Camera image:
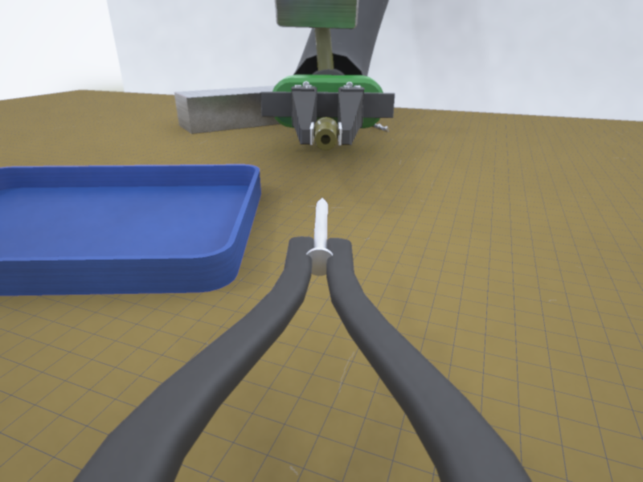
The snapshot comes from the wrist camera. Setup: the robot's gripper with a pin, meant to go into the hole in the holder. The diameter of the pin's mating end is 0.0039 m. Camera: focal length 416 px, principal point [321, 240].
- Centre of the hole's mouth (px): [325, 139]
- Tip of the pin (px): [322, 198]
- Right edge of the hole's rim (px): [330, 139]
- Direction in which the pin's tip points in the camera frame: [0.02, -0.47, 0.88]
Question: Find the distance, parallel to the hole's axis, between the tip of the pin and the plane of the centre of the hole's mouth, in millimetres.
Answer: Hard to tell when looking along the axis: roughly 51 to 73 mm. A look from the side would help.
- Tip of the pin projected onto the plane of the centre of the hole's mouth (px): [324, 156]
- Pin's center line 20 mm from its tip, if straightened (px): [321, 219]
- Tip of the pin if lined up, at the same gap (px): [323, 176]
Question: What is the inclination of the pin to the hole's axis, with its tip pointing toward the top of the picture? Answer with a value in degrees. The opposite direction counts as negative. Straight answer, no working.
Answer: 3
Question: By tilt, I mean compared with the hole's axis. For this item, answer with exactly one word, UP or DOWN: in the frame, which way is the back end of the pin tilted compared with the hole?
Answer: DOWN
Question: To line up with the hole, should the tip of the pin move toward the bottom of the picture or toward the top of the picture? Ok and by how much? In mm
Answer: 9 mm up
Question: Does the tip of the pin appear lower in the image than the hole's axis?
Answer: Yes
